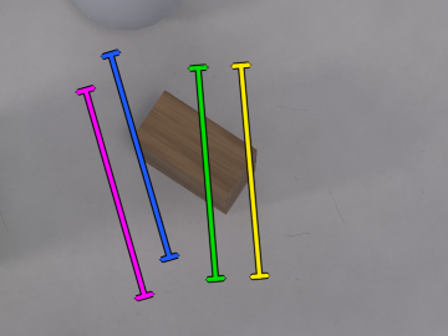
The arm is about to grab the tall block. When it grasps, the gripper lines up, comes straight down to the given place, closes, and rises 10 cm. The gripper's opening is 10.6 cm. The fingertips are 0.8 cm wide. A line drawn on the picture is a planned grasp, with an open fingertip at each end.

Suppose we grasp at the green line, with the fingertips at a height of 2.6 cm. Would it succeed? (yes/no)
yes
